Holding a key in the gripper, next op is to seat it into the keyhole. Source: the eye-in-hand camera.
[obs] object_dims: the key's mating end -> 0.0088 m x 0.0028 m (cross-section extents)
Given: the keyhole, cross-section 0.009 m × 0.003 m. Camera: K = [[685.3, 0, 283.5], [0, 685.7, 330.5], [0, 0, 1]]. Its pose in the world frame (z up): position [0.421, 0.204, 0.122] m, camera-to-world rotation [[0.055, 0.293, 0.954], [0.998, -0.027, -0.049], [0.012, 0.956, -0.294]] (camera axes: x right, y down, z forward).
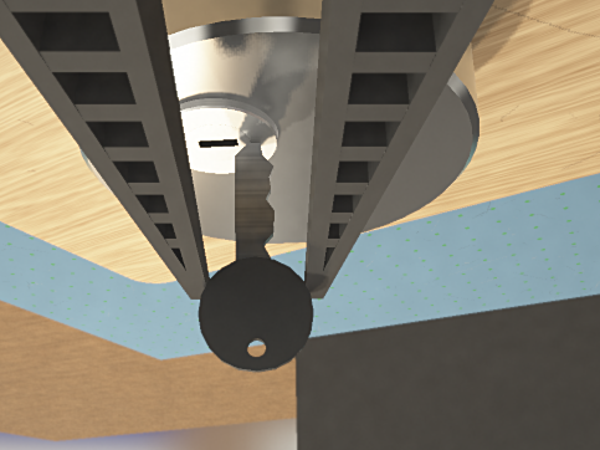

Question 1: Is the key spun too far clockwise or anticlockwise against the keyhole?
clockwise

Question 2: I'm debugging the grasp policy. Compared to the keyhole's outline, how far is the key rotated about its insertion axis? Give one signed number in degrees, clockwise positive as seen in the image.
5°
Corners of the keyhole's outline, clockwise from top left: [197, 140], [237, 138], [238, 145], [199, 148]

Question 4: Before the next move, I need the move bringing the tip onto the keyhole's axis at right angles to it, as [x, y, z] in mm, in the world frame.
[-0.9, -8.1, 0.0]
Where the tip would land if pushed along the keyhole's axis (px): [254, 143]

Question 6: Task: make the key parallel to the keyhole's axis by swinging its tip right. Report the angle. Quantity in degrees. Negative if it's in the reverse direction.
1
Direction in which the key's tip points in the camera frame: [-0.02, -0.99, 0.16]

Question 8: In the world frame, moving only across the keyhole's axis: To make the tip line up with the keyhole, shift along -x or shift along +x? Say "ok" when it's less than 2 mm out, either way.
ok

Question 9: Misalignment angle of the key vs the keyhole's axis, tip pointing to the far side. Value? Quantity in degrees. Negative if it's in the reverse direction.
-8

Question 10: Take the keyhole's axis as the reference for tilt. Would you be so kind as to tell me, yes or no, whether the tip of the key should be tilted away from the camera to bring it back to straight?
Yes

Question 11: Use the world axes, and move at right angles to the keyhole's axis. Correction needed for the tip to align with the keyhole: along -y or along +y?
-y

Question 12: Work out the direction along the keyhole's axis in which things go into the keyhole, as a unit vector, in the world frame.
[0.00, 0.00, -1.00]

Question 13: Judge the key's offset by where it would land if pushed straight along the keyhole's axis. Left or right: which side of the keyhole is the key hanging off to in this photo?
right

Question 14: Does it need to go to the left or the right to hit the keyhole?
left
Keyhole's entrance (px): [218, 143]
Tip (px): [254, 145]
